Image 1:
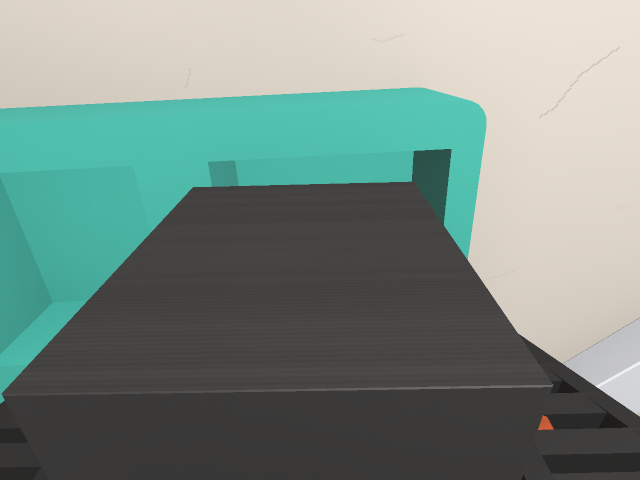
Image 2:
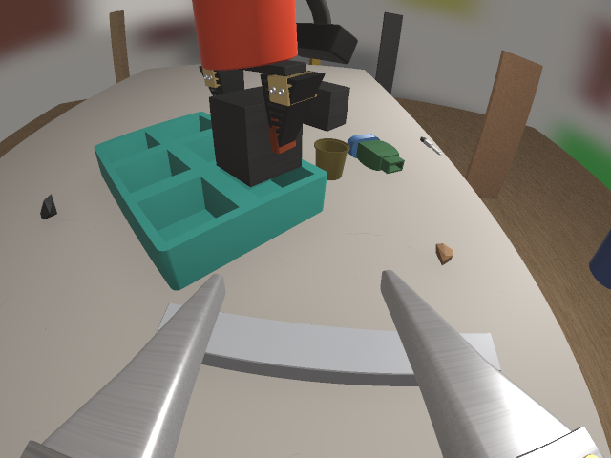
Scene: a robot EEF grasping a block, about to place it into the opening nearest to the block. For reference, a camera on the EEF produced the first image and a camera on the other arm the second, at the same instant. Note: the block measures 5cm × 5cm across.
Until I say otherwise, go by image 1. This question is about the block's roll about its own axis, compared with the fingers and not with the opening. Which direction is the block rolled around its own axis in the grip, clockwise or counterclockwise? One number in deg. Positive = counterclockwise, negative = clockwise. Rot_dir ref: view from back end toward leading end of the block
-1

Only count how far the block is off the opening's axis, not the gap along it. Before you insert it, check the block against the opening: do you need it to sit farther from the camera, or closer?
Closer

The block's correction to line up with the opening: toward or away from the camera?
Toward

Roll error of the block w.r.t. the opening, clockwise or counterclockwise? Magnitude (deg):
Clockwise, 1°

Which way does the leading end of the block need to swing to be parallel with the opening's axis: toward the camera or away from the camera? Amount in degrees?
Away, 1°

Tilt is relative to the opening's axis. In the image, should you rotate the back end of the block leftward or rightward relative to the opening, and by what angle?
Rightward, 3°

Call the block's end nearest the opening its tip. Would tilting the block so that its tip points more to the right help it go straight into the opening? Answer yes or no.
no

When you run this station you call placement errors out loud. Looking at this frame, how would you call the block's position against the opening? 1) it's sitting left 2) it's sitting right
1

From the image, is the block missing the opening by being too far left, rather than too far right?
Yes
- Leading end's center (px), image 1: (307, 278)
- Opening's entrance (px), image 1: (333, 262)
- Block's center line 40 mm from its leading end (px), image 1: (299, 409)
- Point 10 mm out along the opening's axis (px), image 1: (336, 282)
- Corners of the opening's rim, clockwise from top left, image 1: (207, 161), (451, 148), (431, 339), (240, 351)
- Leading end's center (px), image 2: (258, 165)
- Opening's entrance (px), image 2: (265, 171)
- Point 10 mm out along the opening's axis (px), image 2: (265, 160)
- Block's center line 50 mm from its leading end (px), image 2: (255, 106)
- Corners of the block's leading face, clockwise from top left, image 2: (216, 165), (264, 148), (301, 166), (250, 187)
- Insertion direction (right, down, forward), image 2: [-0.06, 0.77, 0.63]
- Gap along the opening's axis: 3 mm
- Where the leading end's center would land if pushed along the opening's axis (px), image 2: (258, 169)
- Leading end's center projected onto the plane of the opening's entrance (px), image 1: (307, 272)

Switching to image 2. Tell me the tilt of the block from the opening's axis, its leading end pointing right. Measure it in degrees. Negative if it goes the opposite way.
2
